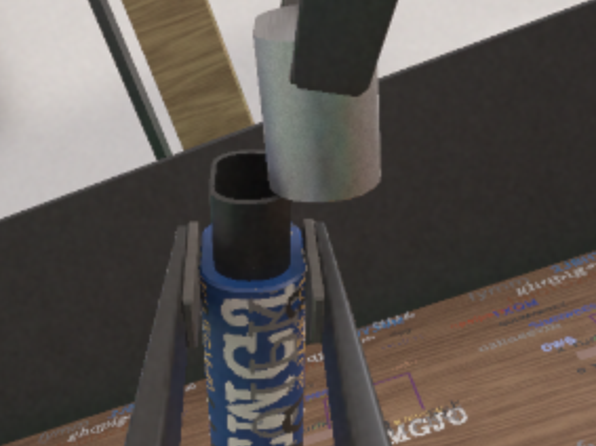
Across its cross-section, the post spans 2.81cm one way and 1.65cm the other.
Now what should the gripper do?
Swing the gripped part's rear end 5 degrees right, pivoting on its leading end. Roll it 3 degrees counterclockwise, as seen from its rear end. Move the gripped part 15.4 mm left and 1.2 mm toward the camera. Then slide it straight on.
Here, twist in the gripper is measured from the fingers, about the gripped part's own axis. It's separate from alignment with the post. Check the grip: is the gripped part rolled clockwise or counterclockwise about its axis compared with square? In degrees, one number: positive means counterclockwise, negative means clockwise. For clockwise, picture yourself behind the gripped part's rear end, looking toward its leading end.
-3
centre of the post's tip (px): [249, 174]
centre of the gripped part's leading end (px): [322, 167]
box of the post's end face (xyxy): [209, 150, 290, 204]
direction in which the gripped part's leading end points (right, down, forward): [0.11, 0.88, 0.45]
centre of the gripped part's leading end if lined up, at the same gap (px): [249, 169]
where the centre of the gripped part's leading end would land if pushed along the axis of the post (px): [322, 172]
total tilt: 5 degrees
